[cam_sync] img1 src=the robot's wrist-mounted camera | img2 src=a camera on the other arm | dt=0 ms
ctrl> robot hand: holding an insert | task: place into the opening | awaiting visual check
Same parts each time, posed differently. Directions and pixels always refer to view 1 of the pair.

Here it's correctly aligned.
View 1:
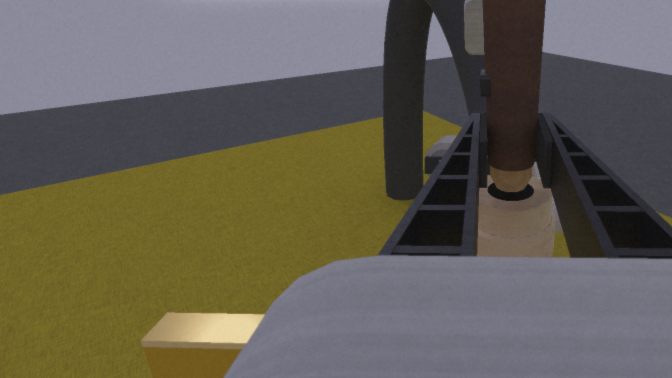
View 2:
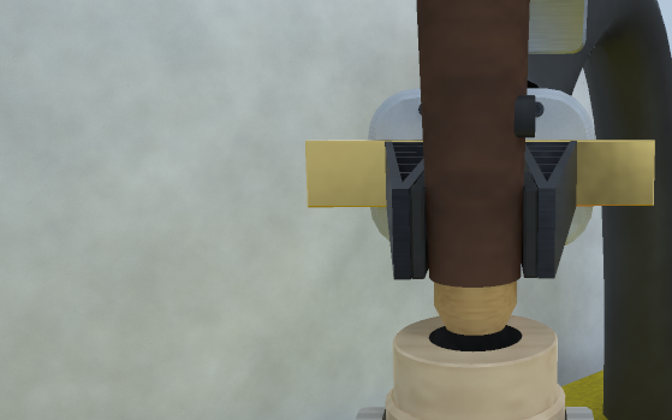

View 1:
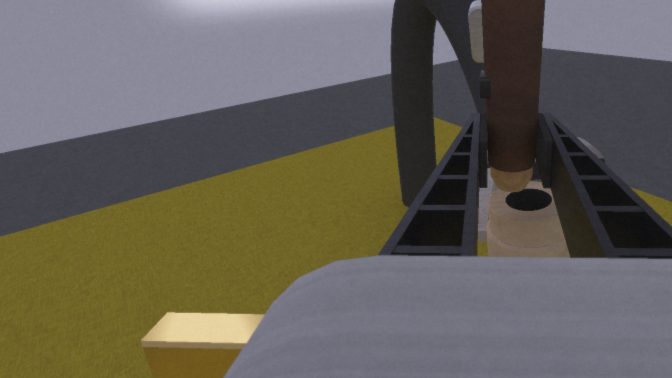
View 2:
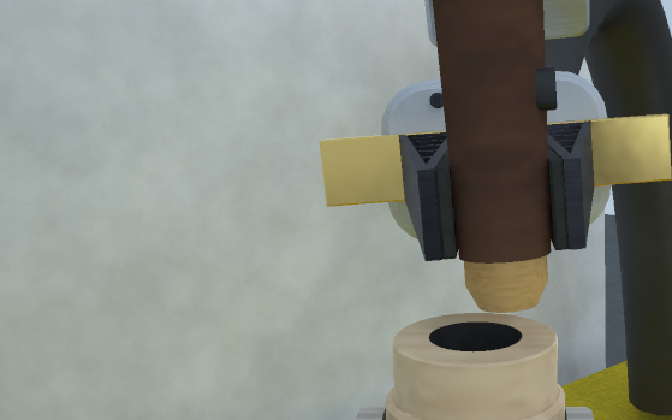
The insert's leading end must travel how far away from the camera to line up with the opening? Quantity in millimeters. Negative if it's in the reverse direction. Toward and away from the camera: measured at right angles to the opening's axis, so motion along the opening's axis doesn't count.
-0.4
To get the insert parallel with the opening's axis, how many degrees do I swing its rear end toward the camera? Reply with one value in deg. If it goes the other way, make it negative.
-2
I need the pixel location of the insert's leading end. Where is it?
[511, 184]

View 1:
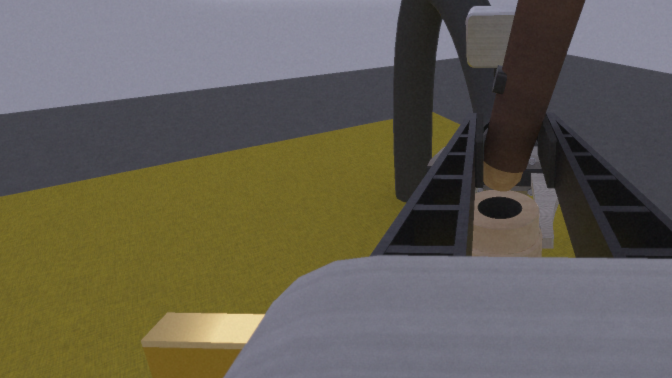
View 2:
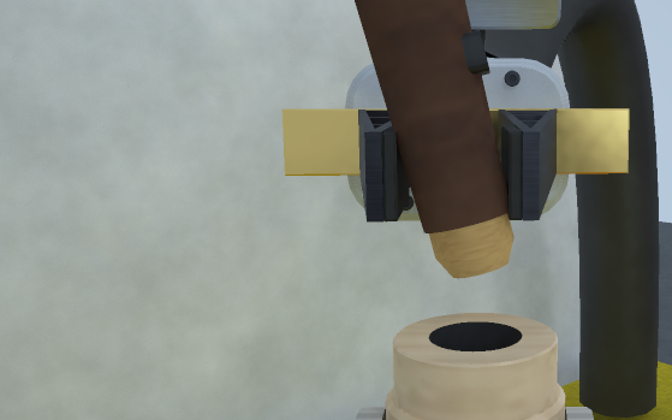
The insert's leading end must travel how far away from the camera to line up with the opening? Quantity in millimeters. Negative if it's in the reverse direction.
3.3
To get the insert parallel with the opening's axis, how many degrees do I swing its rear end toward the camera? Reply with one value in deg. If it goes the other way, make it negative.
-2
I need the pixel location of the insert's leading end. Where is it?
[497, 183]

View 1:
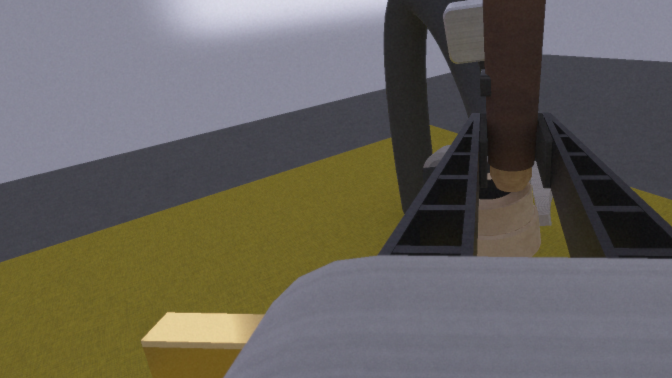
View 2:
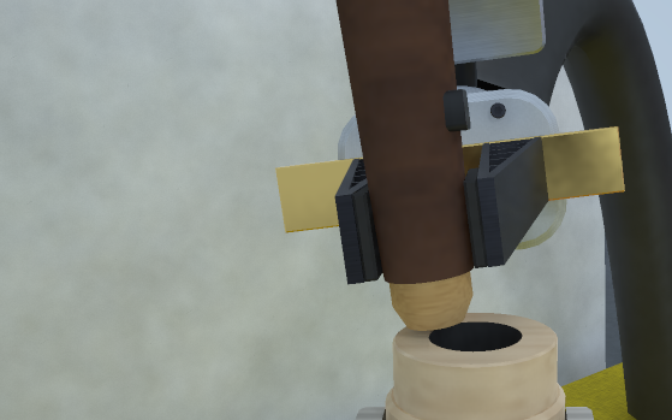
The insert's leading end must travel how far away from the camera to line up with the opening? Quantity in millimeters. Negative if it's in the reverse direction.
2.8
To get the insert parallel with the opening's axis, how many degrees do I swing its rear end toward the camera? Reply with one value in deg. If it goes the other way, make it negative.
-1
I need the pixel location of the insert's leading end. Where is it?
[510, 185]
